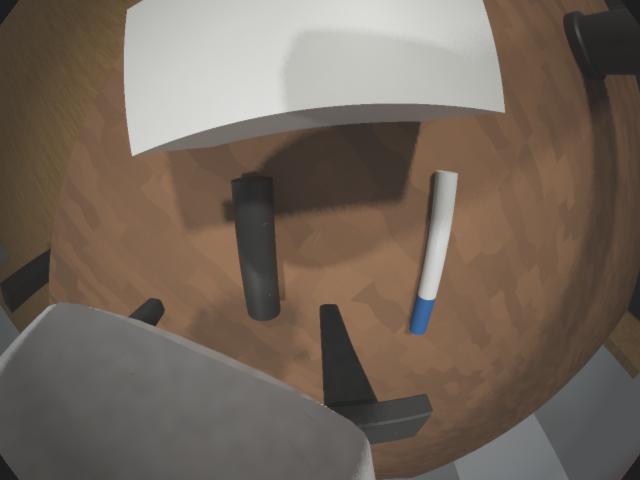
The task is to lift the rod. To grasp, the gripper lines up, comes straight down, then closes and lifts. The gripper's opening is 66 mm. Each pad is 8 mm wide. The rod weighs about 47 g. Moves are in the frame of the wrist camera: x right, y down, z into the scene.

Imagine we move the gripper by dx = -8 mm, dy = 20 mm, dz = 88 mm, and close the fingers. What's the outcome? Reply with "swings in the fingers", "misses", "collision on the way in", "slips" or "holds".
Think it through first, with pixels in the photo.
Open fingertips: (224, 302) and (309, 303)
Their height above the table: 14 mm
Way in: clear.
The fingers overlap it by 12 mm from their tips.
Width at the pads: 25 mm
Once gripped, the pads press on it about 5° from head-on.
Weight: about 47 g
Center of mass: (257, 252), 41 mm horizontally from the middle of where it's gripped
The pads can hold that.
Answer: holds
